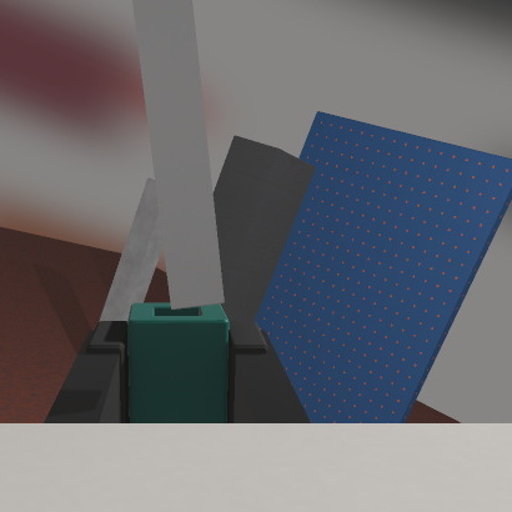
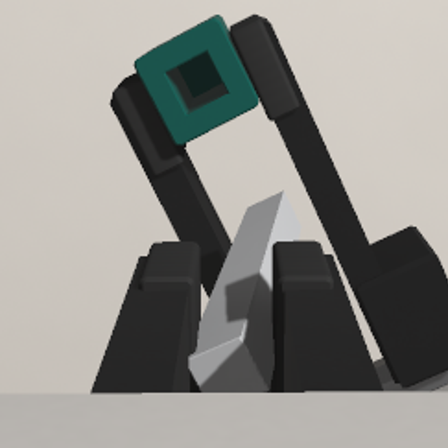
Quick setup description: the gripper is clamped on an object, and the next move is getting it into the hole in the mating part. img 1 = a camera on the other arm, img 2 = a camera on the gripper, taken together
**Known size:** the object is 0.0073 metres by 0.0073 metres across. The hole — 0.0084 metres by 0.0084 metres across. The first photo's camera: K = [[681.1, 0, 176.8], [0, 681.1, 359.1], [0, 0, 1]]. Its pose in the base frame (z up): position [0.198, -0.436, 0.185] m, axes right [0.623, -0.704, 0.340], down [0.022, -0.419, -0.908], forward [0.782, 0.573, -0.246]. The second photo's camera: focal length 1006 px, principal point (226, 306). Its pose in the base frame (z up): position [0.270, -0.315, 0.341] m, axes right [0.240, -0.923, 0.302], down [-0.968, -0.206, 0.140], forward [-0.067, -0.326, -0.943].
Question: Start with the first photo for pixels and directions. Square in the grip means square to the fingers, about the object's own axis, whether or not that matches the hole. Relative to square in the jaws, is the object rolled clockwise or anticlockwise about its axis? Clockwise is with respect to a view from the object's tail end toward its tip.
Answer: Anticlockwise

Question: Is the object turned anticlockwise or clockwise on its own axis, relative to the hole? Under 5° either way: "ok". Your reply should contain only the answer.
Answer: ok

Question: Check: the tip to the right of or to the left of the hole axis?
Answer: Right

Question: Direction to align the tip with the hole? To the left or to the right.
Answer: Left

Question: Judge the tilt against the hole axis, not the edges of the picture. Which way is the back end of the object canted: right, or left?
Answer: It's canted left.

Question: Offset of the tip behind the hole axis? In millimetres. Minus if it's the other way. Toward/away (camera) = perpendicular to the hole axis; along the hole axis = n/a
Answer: -27

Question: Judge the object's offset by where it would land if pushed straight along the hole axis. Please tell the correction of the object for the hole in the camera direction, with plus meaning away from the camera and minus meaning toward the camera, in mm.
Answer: +27 mm
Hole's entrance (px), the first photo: (177, 310)
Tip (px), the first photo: (196, 302)
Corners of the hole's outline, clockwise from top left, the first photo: (154, 306), (198, 306), (201, 315), (154, 315)
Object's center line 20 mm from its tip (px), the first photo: (179, 156)
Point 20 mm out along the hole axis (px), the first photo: (177, 198)
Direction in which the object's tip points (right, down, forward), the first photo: [0.12, 0.96, 0.25]
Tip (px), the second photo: (274, 216)
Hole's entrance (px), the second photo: (196, 83)
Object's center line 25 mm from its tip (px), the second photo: (262, 256)
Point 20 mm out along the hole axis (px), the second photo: (192, 94)
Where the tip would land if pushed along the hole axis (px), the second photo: (273, 209)
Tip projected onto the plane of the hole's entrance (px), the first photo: (196, 346)

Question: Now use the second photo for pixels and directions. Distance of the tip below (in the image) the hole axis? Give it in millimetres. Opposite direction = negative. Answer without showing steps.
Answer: 23
